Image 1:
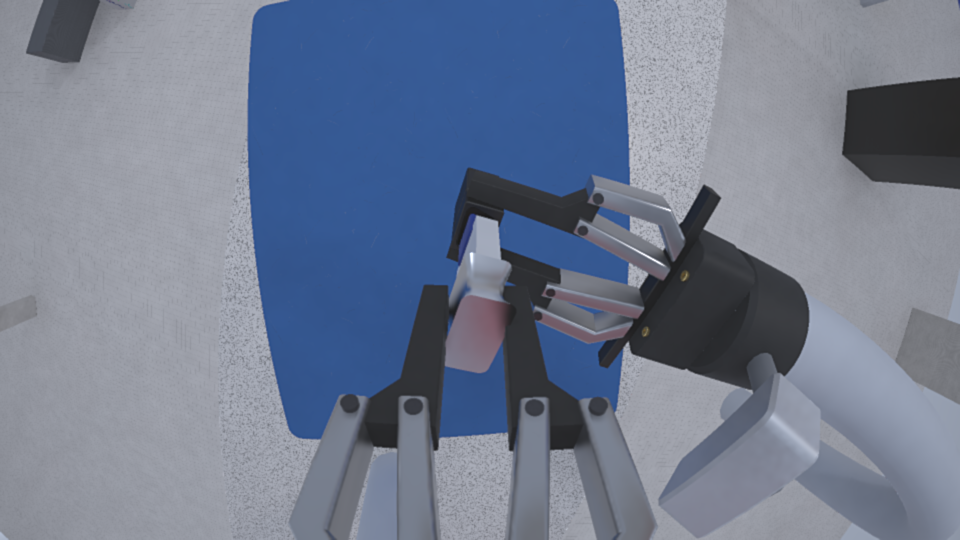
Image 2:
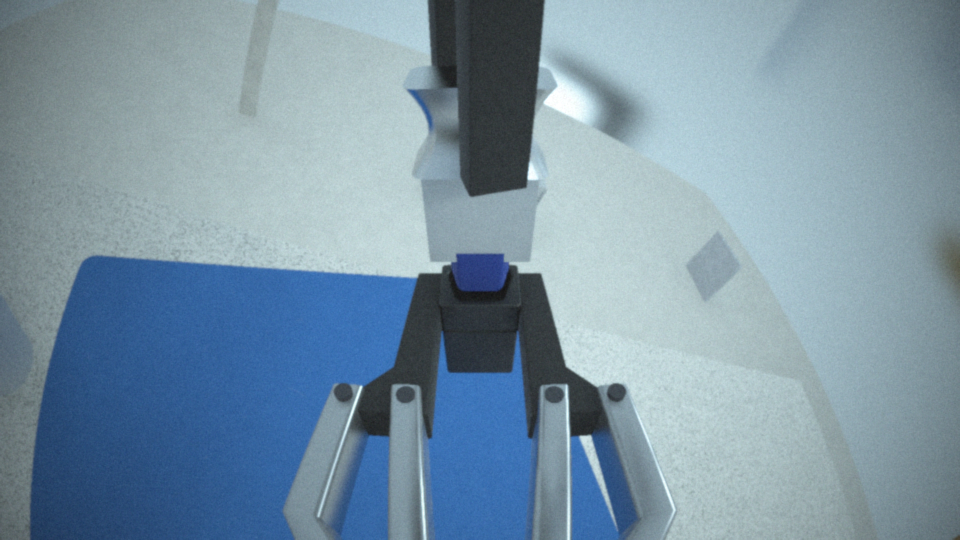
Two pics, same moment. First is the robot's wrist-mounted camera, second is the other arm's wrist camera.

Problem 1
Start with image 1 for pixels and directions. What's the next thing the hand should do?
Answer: It's lined up and straight, so slide it straight in.
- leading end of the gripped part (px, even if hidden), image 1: (476, 233)
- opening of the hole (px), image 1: (476, 230)
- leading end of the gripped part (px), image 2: (480, 278)
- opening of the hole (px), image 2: (479, 283)
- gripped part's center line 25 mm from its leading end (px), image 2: (480, 209)
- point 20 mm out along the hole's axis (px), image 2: (479, 232)
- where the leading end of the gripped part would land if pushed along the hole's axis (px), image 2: (480, 283)
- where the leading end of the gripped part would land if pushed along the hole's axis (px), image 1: (476, 230)
